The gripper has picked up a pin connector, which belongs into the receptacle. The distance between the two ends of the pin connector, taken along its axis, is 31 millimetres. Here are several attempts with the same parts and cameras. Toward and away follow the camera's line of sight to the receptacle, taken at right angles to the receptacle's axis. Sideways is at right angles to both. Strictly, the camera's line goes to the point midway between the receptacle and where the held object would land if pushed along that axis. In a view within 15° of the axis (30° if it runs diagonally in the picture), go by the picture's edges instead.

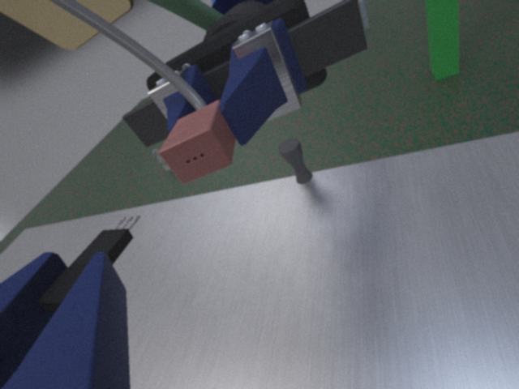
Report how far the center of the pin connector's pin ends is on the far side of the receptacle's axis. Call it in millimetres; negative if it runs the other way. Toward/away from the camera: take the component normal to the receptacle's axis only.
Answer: 23.4
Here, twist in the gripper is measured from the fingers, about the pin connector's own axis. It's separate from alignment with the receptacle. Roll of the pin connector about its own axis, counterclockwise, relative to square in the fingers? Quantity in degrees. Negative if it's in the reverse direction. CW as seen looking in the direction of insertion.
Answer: 11
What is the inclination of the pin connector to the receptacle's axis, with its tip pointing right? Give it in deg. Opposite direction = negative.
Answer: 9
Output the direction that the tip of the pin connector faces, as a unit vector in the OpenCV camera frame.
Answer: [0.16, -0.57, 0.81]

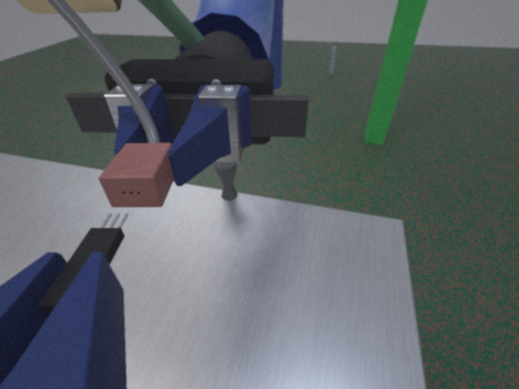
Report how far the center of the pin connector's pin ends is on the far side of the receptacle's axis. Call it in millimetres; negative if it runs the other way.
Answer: 0.0
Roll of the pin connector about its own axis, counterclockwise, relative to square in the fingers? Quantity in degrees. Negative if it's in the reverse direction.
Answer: 0
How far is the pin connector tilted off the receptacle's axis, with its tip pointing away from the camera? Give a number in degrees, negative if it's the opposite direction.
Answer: 0
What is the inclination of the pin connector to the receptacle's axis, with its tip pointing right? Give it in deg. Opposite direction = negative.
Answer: 0
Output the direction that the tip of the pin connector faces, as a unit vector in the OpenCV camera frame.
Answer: [0.00, -0.62, 0.78]

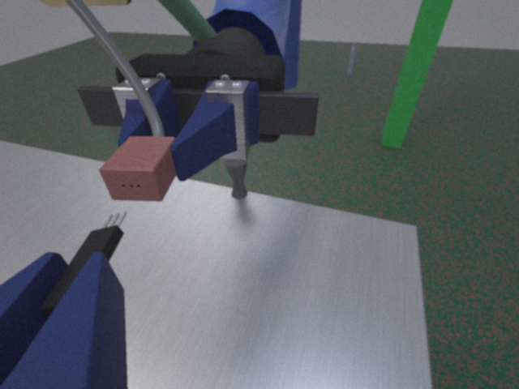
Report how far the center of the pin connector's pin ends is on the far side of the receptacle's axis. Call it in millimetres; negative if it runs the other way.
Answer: 1.8
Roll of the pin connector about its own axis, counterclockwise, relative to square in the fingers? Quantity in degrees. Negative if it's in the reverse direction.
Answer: 16
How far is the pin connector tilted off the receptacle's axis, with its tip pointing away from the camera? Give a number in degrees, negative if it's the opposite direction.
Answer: 2
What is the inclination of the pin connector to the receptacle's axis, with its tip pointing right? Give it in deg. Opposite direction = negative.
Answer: -3
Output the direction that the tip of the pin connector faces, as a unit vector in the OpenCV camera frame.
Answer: [0.00, -0.62, 0.78]

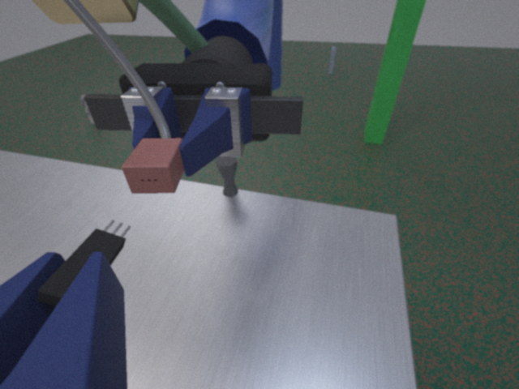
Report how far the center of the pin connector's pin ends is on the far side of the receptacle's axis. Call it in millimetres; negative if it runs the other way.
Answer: -1.3
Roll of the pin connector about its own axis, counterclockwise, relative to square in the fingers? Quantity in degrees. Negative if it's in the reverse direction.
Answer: -25
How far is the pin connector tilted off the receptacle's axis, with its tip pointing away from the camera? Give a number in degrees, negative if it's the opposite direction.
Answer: 10
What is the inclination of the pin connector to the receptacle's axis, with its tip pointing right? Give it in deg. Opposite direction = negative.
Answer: 6
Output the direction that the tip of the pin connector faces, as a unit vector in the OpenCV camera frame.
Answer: [-0.01, -0.45, 0.89]

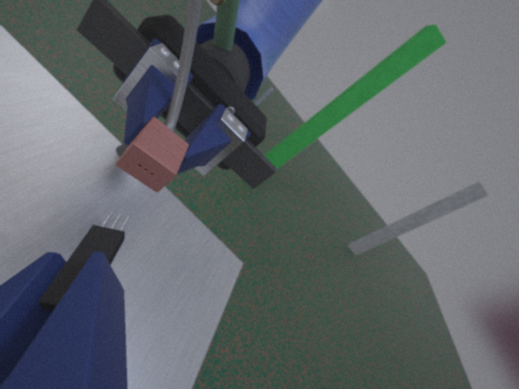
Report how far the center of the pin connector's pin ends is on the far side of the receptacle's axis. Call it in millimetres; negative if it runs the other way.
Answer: 1.7
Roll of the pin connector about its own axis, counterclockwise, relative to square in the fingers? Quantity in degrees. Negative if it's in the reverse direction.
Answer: -18
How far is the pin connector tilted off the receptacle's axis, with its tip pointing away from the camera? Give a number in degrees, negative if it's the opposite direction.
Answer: 0
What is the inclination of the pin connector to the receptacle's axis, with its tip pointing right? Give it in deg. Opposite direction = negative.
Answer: 1
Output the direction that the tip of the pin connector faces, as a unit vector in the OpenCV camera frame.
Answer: [0.01, -0.61, 0.79]
